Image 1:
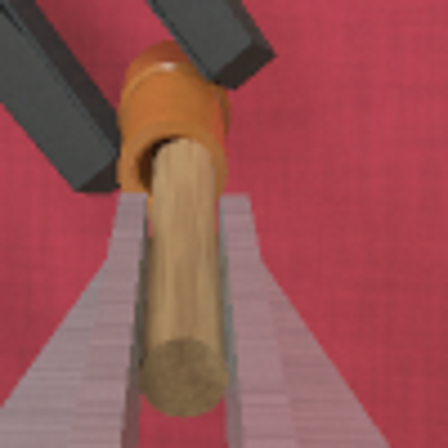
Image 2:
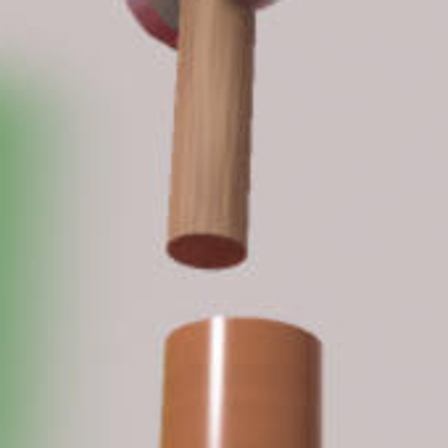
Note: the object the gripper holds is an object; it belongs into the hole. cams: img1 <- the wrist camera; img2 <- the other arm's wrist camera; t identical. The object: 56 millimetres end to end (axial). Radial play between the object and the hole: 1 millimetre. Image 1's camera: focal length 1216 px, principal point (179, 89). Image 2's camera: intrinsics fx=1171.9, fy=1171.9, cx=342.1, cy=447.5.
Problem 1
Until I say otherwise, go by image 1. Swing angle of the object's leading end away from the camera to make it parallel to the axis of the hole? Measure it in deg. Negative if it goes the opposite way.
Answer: 0.7

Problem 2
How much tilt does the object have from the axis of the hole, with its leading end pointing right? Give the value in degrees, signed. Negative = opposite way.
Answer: -0.1

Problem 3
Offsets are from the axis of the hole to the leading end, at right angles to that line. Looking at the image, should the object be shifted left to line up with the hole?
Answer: Yes

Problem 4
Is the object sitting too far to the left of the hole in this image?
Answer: No

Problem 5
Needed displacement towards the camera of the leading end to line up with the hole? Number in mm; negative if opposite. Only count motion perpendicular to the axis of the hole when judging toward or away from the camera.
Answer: -4

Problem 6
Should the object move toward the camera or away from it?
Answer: away
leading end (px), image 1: (184, 168)
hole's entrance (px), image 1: (172, 172)
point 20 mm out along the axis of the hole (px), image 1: (171, 224)
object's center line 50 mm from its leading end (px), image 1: (183, 345)
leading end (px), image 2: (207, 252)
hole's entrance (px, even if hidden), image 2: (244, 348)
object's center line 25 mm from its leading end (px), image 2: (217, 38)
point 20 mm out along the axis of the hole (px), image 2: (248, 167)
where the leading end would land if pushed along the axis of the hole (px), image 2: (203, 340)
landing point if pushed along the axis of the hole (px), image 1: (184, 146)

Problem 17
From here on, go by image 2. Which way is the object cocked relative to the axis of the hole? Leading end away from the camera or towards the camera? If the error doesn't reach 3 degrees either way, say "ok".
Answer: ok
